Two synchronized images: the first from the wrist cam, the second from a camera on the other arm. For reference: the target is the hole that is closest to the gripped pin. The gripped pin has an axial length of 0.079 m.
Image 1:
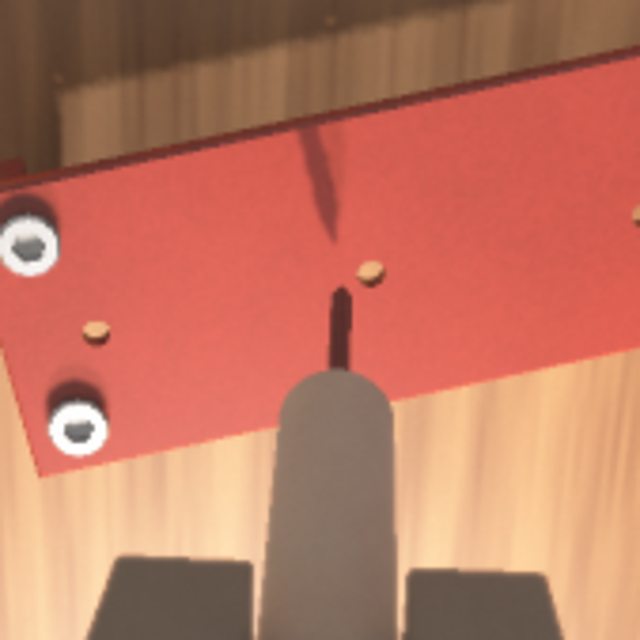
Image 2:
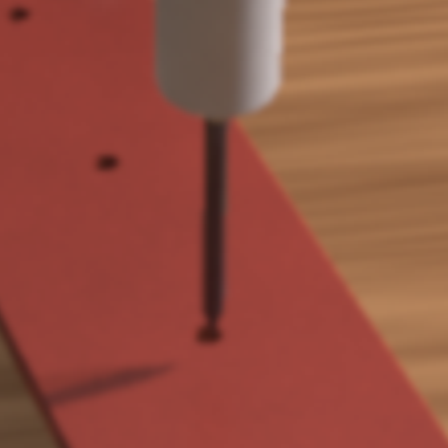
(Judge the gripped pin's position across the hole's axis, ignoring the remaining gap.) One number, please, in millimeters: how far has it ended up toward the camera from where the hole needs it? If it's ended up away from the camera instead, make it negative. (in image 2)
+3.3 mm
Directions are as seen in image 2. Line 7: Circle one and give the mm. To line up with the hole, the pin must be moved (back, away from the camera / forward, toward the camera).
Back, away from the camera, 3.3 mm
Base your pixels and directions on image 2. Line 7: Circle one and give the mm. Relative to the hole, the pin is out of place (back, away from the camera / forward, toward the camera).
Forward, toward the camera, 3.3 mm
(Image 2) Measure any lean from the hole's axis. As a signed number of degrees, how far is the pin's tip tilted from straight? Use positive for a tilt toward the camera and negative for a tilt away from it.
-8°
